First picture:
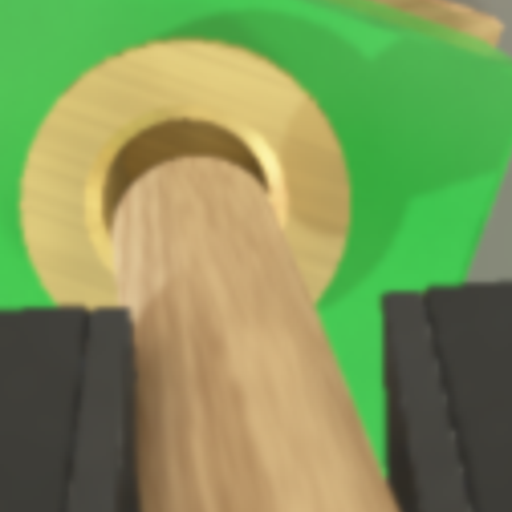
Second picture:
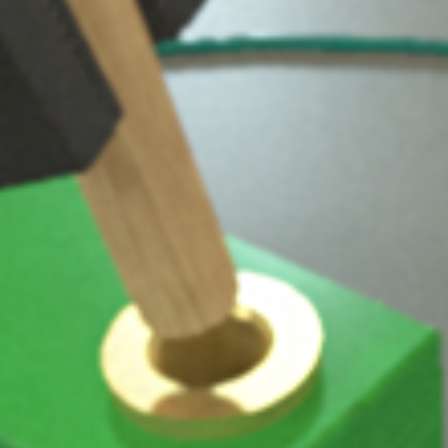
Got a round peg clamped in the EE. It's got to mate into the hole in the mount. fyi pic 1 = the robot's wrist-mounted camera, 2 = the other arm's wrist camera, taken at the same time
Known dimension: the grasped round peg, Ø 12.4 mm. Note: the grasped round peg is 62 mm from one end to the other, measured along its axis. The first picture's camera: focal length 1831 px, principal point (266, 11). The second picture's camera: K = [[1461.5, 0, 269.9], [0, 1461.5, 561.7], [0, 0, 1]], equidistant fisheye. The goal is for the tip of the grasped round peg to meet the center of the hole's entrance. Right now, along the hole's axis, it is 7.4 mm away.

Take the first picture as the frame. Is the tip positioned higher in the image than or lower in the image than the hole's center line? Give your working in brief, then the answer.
Tip at (195, 237), hole at (185, 204)
Gap along the axis ≈ 7.4 mm
Pushed straight in, it lands at (197, 218)
Its miss has a component of 14.5 px toward the bottom of the picture
Scale that way ≈ 12.62 px/mm
Offset = 14.5 / 12.62 = 1.1 mm
So: Lower

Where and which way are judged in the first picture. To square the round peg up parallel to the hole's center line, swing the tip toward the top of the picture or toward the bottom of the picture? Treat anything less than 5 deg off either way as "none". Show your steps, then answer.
Tip at (195, 237)
30 mm back along its center line: (236, 398)
If it were straight, that would be at (184, 335)
The difference has a component of 64.2 px toward the bottom of the picture
At about 16.93 px/mm, that's 64.2 / 16.93 = 3.8 mm
Its rear end leans asin(3.8 / 30) = 7° that way, so its tip points toward the top of the picture
So: Down

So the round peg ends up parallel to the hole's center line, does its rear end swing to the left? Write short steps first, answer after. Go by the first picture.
Tip at (195, 237)
30 mm back along its center line: (236, 398)
If it were straight, that would be at (184, 335)
The difference has a component of 51.3 px to the right
At about 17.34 px/mm, that's 51.3 / 17.34 = 3.0 mm
Its rear end leans asin(3.0 / 30) = 6° that way, so its tip points to the left
So: Yes
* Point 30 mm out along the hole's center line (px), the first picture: (172, 288)
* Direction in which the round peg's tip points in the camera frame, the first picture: [-0.12, -0.19, 0.97]
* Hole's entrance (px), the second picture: (210, 343)
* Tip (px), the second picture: (189, 298)
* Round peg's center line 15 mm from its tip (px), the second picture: (149, 200)
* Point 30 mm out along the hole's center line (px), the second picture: (173, 131)
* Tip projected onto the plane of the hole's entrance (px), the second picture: (198, 346)
